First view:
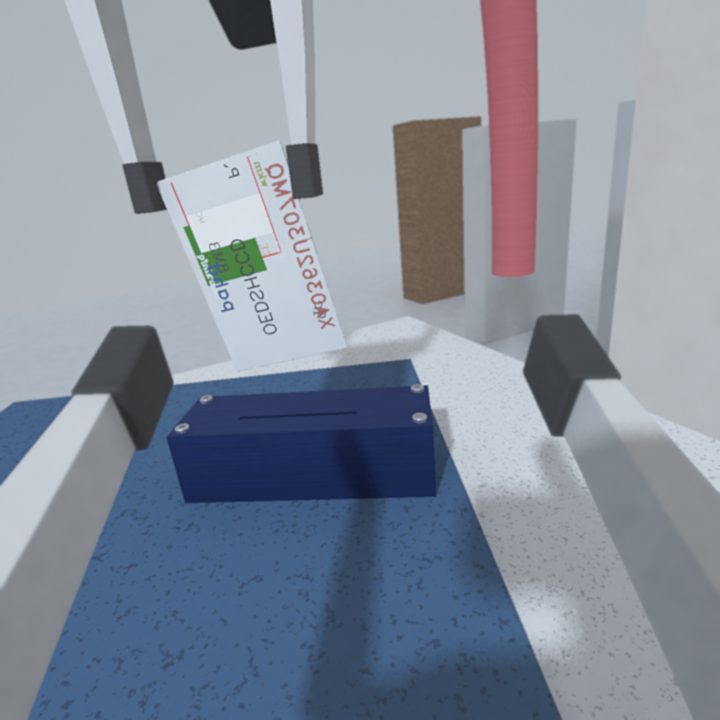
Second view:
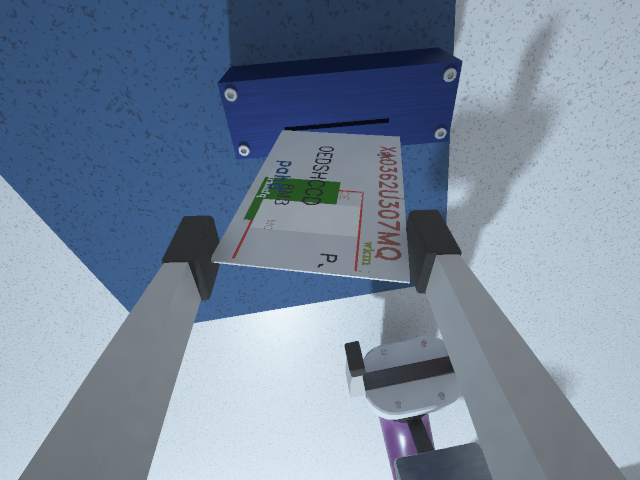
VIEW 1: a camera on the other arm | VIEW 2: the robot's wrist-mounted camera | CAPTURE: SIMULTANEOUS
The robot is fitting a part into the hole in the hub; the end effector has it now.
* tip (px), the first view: [290, 359]
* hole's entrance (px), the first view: [297, 415]
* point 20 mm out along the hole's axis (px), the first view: [290, 375]
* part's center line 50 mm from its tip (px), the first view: [250, 252]
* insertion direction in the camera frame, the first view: [0.09, 0.92, 0.37]
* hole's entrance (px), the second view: [336, 124]
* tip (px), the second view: [339, 134]
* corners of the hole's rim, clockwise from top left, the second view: [284, 127], [389, 118], [389, 122], [284, 131]
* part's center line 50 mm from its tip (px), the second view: [324, 195]
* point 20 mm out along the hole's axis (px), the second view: [339, 139]
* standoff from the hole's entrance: 25.6 mm
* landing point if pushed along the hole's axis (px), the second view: [335, 115]
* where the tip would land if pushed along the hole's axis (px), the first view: [298, 410]
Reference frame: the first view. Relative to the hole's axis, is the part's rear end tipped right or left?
left
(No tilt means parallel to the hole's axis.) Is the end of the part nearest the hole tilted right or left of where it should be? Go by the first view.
right
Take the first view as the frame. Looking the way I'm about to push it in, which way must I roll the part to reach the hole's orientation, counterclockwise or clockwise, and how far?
Counterclockwise, 4°.
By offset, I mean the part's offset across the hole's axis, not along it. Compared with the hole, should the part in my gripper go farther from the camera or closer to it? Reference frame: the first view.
It should go closer to the camera.
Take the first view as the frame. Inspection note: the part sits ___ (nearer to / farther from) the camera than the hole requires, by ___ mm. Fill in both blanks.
Farther from, 5.0 mm
